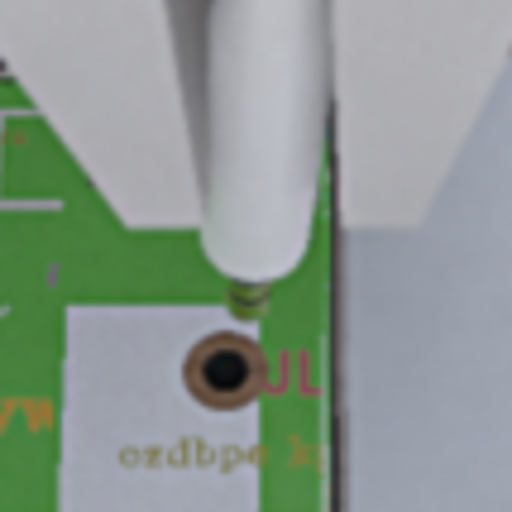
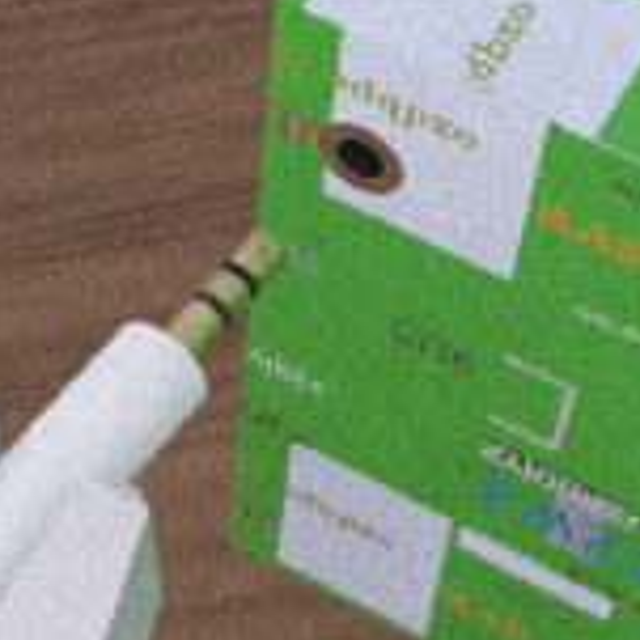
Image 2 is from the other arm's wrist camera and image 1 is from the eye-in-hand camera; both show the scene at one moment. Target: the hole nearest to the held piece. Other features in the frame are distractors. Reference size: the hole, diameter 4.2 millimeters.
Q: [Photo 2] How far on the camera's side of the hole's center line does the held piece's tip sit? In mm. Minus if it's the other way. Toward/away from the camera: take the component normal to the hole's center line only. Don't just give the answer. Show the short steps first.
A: Photo 2: tip at [272, 244], hole at [360, 158]
Photo 1: tip at [246, 305], hole at [225, 371]
Let g be the gap along the axis, d the offset away from photo 2's camera, and s the offset to the right in photo 2
s ≈ -1.8 mm
In photo 2 it looks 9.1 mm out along the axis: 0.82 g + 0.57 d = 9.1
In photo 1 it looks 4.9 mm out along the axis: 0.39 g + 0.82 d + 0.43 s = 4.9
Solving: g = 9.4 mm, d = 2.5 mm
Answer: -2.5
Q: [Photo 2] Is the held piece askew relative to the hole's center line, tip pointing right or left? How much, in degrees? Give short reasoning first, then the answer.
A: Tip at [272, 244]
30 mm back along its center line: [29, 509]
If it were straight, that would be at [66, 536]
The difference has a component of 45.6 px left
At about 14.0 px/mm, that's 45.6 / 14.0 = 3.3 mm
Its rear end leans asin(3.3 / 30) = 6° that way, so its tip points right
Answer: 6 deg right
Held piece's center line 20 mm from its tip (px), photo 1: [258, 195]
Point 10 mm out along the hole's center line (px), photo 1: [216, 324]
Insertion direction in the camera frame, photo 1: [0.00, 0.33, 0.94]
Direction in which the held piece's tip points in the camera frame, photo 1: [-0.11, 0.31, 0.94]
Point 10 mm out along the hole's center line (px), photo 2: [297, 248]
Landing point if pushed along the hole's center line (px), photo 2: [331, 160]
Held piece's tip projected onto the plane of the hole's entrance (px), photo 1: [253, 351]
